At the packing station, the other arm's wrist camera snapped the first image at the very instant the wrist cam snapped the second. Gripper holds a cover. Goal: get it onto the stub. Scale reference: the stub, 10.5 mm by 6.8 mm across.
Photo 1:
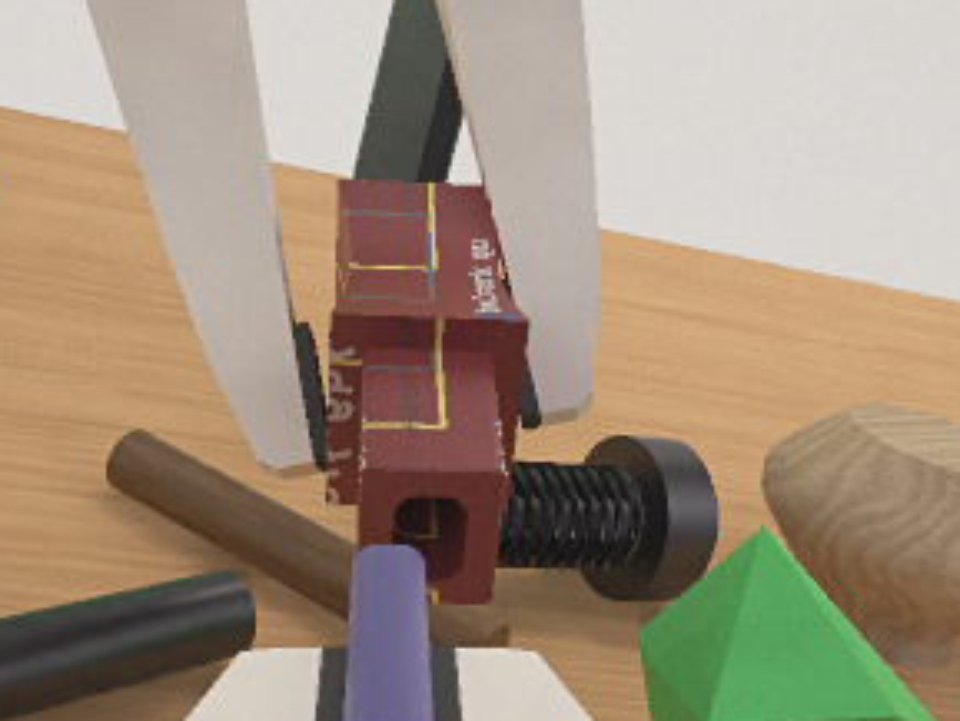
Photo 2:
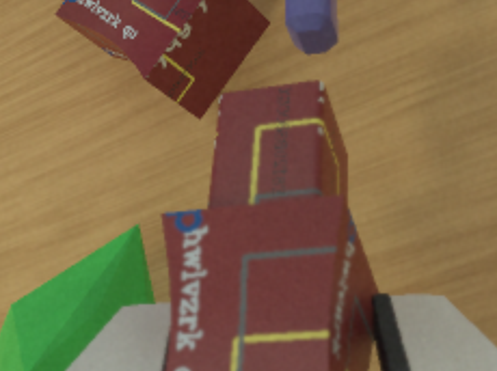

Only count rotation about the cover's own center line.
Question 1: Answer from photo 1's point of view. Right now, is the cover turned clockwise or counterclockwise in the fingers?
Clockwise
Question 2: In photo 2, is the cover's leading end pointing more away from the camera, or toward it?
Away
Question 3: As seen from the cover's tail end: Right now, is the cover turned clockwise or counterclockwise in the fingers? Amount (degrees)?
Counterclockwise, 13°
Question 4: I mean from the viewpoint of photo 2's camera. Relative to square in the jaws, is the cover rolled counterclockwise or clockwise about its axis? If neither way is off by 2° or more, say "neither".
Counterclockwise
